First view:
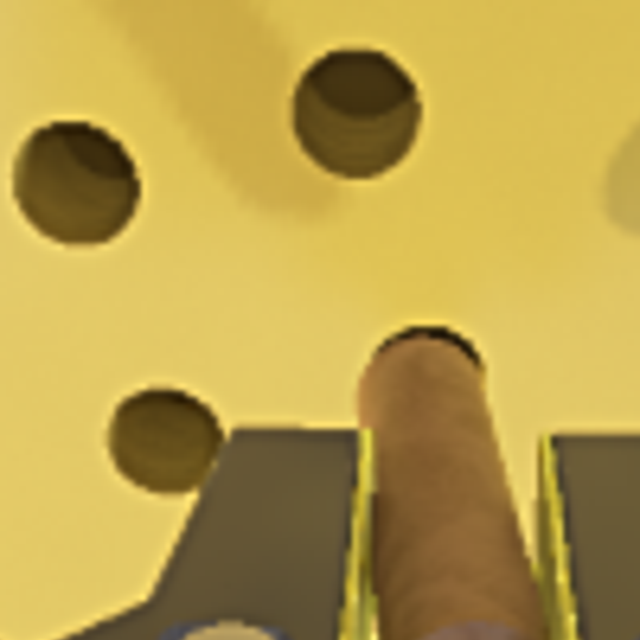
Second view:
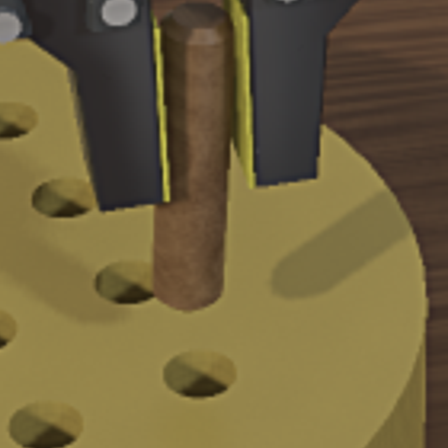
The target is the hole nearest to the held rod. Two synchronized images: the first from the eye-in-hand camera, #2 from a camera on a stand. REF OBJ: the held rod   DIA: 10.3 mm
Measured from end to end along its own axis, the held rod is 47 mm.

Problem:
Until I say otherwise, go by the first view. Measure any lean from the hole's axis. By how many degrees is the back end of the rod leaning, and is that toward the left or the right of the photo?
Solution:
4°, toward the right.
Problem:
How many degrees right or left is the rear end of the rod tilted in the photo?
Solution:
4° right.
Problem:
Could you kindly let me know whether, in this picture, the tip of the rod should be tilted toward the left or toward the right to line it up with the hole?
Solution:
The tip should be tilted toward the right.
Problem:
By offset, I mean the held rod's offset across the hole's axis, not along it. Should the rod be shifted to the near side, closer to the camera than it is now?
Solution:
No
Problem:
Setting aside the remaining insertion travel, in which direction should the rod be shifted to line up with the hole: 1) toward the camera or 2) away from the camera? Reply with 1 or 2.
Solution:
2
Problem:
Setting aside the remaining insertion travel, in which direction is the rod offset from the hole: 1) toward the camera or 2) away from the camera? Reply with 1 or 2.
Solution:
1
